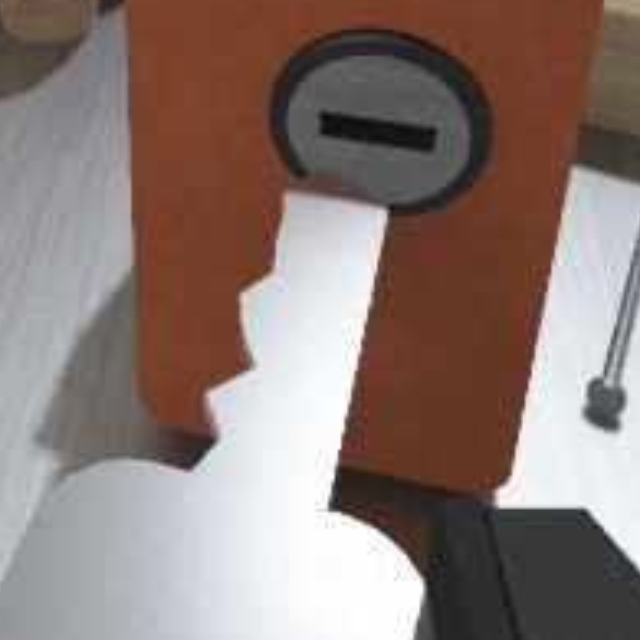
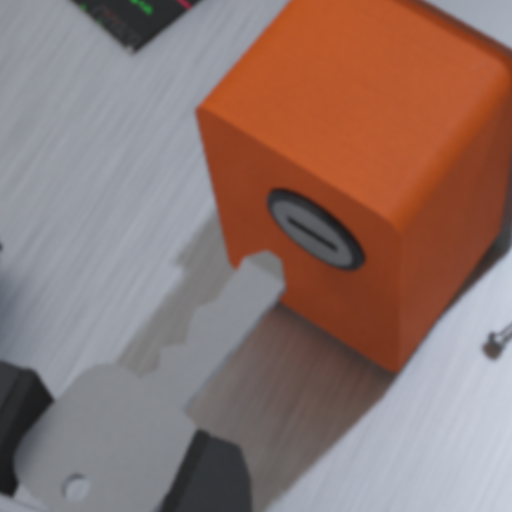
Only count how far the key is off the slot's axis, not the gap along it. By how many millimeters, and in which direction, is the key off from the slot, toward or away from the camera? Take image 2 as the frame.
1 mm away from the camera

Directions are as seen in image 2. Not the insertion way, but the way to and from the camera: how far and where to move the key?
1 mm closer to the camera

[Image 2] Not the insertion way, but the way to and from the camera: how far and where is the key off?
1 mm too far from the camera

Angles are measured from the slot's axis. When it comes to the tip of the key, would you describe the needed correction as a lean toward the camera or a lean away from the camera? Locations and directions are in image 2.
Away

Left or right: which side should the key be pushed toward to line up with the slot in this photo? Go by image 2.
right

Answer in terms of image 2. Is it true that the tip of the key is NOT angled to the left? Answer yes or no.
yes

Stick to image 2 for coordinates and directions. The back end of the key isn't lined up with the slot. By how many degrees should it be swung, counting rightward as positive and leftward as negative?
+2°
